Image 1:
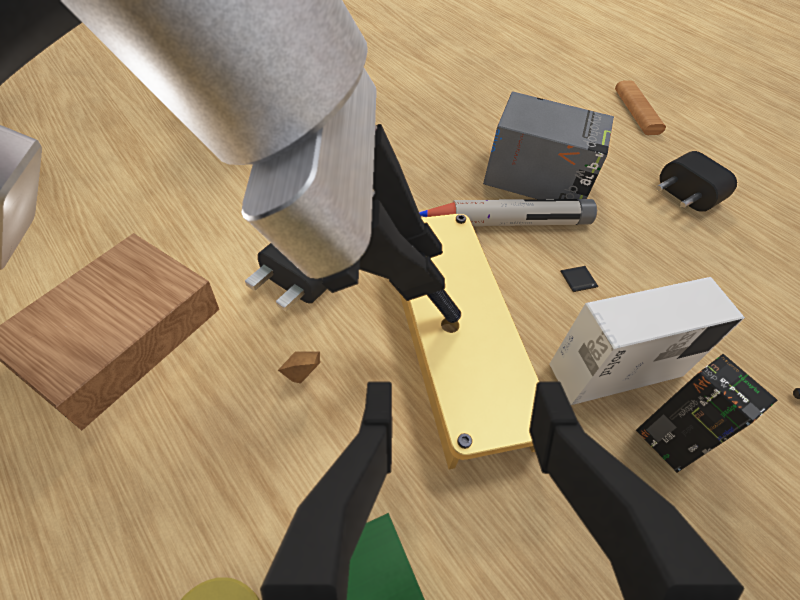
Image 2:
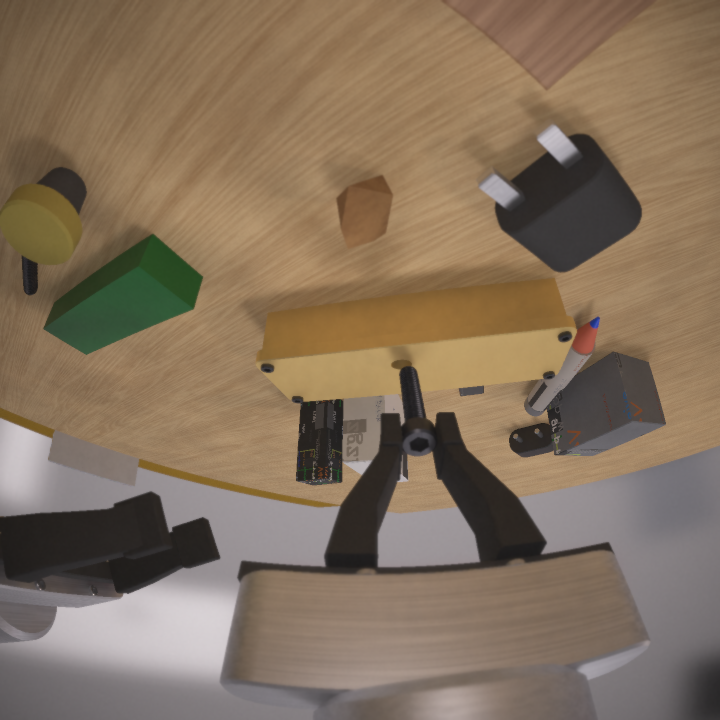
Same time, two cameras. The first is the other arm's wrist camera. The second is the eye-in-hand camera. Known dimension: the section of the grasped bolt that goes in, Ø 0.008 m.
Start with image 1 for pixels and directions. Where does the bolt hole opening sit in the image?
(450, 324)
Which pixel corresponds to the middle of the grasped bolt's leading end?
(454, 316)
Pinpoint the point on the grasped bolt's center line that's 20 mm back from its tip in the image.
(436, 293)
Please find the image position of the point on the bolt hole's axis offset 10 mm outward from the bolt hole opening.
(453, 312)
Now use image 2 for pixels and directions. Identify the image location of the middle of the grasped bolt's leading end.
(408, 373)
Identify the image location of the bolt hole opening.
(401, 364)
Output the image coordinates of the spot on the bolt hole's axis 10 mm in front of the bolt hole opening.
(402, 386)
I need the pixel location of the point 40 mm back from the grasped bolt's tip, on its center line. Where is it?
(418, 436)
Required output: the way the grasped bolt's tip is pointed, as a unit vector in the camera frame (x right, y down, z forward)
[0.00, -0.48, 0.88]
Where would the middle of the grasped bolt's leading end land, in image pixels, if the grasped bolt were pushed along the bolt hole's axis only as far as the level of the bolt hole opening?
(407, 366)
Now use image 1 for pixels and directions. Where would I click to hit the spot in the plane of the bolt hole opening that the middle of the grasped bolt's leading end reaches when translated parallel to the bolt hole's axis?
(453, 320)
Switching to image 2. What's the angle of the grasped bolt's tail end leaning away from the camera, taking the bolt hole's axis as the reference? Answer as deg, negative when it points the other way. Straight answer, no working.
-31.8
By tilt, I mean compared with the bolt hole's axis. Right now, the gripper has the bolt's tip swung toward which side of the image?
Left
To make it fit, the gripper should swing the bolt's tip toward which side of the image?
Right
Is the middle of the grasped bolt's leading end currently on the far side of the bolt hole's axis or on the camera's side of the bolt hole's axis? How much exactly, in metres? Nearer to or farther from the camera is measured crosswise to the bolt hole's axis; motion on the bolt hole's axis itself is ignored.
far side, 0.0019 m
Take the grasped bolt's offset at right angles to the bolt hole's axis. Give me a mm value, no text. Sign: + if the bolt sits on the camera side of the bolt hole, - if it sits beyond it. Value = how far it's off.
-1.9
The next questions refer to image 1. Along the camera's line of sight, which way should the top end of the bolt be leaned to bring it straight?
Away from the camera
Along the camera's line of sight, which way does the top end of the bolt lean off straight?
Toward the camera
